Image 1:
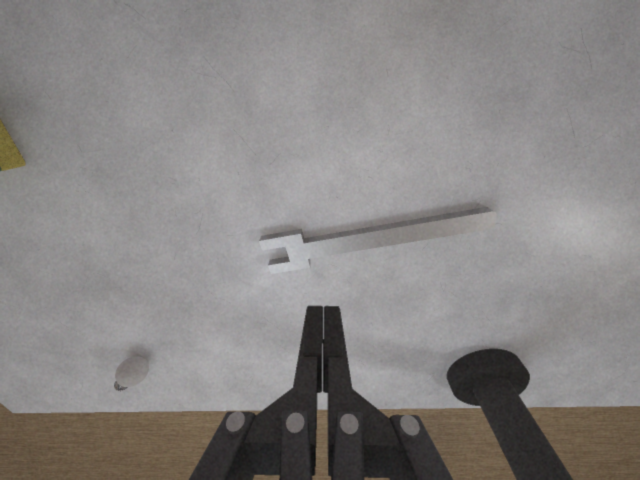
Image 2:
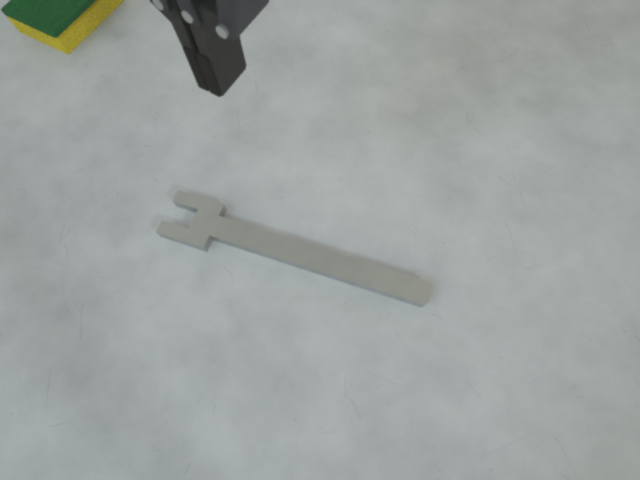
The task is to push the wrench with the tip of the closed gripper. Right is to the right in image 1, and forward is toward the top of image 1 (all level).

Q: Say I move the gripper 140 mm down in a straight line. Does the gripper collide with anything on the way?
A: Yes.
